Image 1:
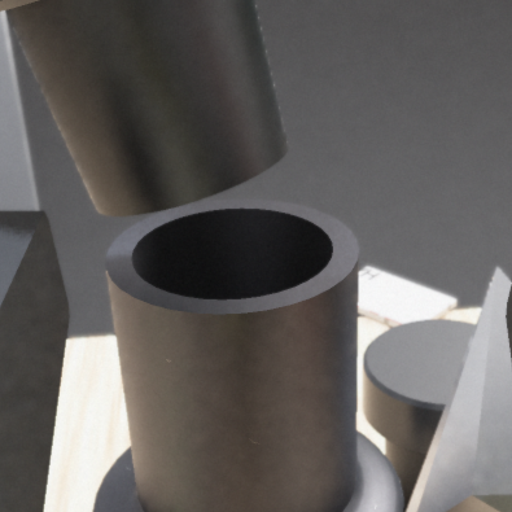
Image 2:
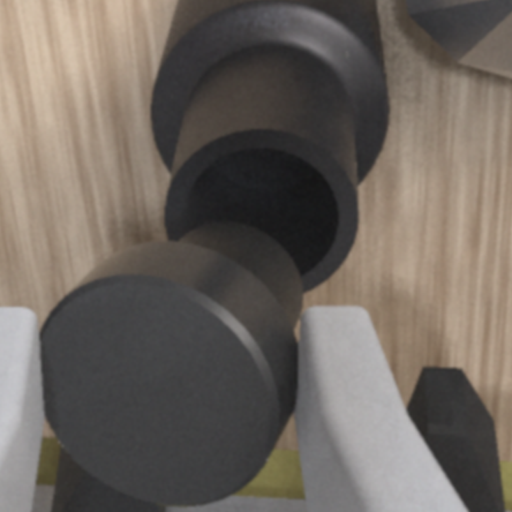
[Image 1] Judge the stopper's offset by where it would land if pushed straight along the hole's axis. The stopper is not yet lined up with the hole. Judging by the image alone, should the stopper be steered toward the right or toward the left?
Toward the right

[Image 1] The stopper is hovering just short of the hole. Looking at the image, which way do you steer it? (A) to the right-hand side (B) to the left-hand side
A

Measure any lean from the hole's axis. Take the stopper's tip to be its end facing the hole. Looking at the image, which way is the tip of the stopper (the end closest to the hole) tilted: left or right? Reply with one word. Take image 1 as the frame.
right

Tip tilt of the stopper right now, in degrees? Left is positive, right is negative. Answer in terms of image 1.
-14°

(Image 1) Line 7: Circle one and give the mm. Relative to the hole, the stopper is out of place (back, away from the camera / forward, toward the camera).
Forward, toward the camera, 6.0 mm

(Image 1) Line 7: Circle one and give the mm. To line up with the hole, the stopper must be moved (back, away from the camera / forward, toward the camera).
Back, away from the camera, 6.0 mm

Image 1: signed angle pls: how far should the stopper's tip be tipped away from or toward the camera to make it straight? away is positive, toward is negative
+8°

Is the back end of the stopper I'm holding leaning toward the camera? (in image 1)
No.
